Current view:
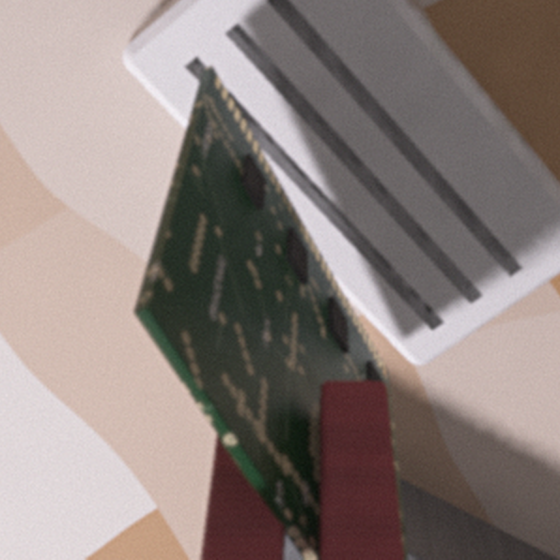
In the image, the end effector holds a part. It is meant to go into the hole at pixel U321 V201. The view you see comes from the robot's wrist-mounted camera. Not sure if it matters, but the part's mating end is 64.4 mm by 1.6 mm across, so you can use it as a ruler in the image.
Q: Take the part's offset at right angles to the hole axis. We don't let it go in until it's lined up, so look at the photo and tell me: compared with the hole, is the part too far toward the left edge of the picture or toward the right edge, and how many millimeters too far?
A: Toward the left edge, 3.3 mm

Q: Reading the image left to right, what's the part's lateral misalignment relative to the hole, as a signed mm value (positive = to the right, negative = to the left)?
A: -3.3 mm

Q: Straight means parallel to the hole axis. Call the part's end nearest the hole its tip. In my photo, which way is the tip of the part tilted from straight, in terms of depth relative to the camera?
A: Toward the camera

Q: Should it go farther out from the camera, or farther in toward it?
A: Farther in toward the camera, 2.1 mm.

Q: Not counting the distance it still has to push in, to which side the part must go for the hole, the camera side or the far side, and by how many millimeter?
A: To the camera side, 2.1 mm.

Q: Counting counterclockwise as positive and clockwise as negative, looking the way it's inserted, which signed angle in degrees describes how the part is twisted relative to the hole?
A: -13°

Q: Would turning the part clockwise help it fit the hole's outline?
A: No.

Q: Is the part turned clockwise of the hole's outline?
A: Yes.

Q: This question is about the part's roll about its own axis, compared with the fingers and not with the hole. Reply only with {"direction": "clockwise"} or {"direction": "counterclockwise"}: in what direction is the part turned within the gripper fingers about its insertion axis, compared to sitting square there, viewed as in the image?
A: {"direction": "counterclockwise"}

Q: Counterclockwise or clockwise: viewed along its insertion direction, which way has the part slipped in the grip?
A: It has slipped counterclockwise in the grip.
